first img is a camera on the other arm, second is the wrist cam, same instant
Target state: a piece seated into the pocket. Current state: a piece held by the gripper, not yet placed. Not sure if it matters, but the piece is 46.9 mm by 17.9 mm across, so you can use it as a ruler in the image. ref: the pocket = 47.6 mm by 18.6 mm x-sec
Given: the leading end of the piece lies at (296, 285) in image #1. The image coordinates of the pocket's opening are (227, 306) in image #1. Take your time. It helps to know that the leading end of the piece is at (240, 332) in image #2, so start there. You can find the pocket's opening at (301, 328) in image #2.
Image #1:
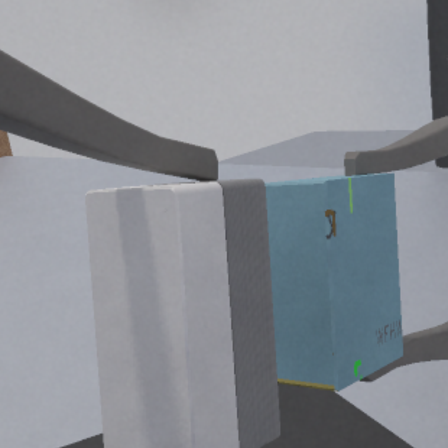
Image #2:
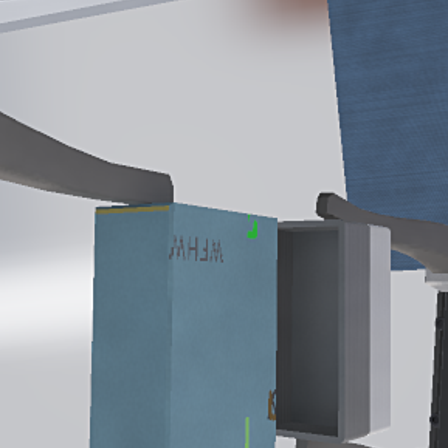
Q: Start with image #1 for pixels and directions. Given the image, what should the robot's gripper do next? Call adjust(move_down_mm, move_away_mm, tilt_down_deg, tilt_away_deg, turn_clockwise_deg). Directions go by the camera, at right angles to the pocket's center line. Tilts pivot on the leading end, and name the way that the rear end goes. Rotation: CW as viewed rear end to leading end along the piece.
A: adjust(0.0, 0.0, 0, 0, 0)
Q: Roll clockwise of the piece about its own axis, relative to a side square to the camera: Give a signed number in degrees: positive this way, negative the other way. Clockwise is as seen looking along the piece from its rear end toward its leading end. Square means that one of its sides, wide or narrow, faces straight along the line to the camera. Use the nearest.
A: -17
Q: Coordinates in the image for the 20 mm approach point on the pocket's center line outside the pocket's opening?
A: (279, 290)
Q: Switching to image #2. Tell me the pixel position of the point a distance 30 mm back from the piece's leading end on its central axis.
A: (151, 337)
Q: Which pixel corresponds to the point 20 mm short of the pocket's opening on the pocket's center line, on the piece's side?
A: (257, 331)
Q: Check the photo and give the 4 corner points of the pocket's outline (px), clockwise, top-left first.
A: (267, 228), (338, 225), (338, 437), (266, 427)
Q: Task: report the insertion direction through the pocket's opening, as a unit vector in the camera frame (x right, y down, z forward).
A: [0.60, 0.07, 0.80]
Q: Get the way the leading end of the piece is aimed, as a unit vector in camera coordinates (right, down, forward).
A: [0.60, 0.07, 0.80]
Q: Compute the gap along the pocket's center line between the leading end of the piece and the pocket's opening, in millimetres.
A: 26.9 mm
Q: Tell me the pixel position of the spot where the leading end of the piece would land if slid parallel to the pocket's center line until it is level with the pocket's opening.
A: (301, 328)
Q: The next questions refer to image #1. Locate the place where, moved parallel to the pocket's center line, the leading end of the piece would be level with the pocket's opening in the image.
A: (227, 306)
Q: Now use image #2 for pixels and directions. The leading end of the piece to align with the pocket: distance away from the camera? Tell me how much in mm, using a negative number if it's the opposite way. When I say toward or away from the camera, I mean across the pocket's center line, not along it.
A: 0.0
